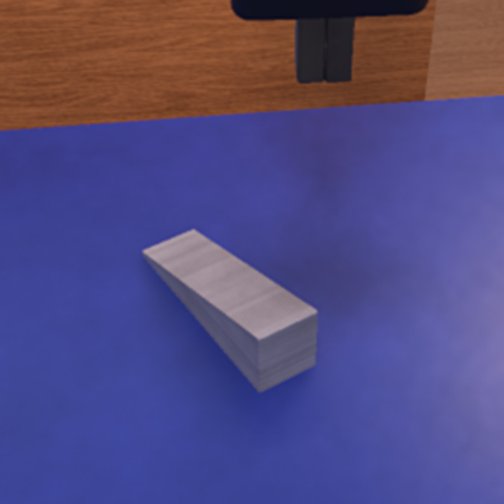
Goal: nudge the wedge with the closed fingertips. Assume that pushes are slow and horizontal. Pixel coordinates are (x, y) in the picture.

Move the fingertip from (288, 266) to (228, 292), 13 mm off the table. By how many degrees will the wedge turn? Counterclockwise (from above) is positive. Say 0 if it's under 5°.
32
